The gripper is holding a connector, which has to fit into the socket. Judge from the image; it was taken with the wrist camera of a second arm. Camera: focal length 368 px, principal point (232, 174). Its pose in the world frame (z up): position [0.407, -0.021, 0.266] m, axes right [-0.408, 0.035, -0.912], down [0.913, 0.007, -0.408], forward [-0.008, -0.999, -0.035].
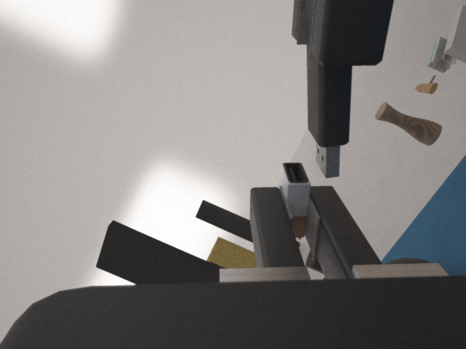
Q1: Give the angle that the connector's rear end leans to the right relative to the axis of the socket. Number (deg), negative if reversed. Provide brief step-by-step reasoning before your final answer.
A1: Tip at (327, 168)
30 mm back along its center line: (328, 80)
If it were straight, that would be at (339, 79)
The difference has a component of 11.7 px to the left
At about 3.52 px/mm, that's 11.7 / 3.52 = 3.3 mm
Its rear end leans asin(3.3 / 30) = 6° that way, so its tip points to the right
Answer: -6

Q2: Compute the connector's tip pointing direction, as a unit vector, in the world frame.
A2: [0.74, -0.48, -0.47]

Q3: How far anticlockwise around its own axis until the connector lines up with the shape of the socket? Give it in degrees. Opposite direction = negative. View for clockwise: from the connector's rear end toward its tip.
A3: -2

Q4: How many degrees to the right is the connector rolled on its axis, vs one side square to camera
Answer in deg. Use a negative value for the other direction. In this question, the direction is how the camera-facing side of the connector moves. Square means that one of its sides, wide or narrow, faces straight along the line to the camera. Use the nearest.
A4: 17

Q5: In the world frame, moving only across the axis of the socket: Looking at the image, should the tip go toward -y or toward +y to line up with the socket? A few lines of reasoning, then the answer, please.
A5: Move to the right ≈ -10.2 mm, along [-0.29, 0.24, -0.93]
Move away from the viewer ≈ -0.1 mm, along [-0.54, -0.84, -0.05]
y: -10.2 × 0.24 + -0.1 × -0.84 = -2.4 mm
Answer: -y

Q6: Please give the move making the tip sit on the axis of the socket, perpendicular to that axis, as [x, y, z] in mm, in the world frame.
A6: [3.0, -2.4, 9.5]

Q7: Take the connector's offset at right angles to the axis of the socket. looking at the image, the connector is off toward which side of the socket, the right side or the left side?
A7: the right side

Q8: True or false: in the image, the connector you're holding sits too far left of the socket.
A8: False

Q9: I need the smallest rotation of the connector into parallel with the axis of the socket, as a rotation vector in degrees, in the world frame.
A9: [-3, -6, 1]

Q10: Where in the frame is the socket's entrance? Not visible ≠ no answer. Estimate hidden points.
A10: (295, 172)

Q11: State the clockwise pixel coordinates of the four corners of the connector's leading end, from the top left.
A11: (315, 161), (328, 159), (339, 176), (325, 178)

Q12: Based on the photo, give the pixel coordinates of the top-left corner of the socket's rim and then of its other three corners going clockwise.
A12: (285, 163), (299, 163), (306, 181), (291, 181)

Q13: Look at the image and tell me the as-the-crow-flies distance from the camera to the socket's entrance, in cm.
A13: 12.8 cm

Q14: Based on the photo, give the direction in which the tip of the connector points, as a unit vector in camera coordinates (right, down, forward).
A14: [0.12, 0.86, 0.49]

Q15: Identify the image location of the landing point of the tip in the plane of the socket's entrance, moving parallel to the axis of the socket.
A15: (326, 175)
